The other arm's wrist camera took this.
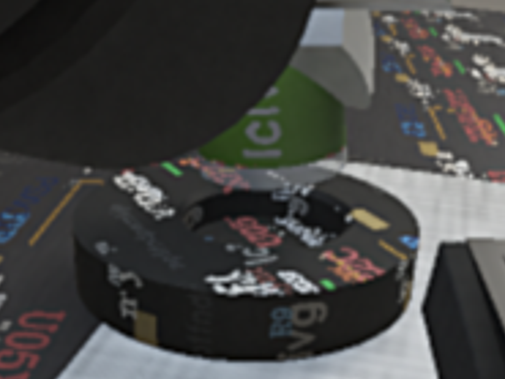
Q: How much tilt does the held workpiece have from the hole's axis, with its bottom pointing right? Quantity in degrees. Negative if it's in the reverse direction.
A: 6

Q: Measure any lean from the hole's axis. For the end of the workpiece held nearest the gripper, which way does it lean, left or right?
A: left

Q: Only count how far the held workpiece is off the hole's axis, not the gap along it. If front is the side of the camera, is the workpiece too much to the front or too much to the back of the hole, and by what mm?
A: Too much to the back, 4.5 mm.

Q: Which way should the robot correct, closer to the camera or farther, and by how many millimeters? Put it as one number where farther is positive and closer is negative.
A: -4.5 mm
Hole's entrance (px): [266, 211]
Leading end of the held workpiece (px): [273, 169]
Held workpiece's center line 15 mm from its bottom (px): [270, 119]
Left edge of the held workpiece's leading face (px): [207, 172]
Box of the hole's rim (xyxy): [184, 183, 347, 245]
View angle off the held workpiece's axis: 71°
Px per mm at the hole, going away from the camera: 1.3
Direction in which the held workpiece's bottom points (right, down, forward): [0.09, 0.87, 0.48]
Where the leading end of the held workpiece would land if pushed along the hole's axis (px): [271, 205]
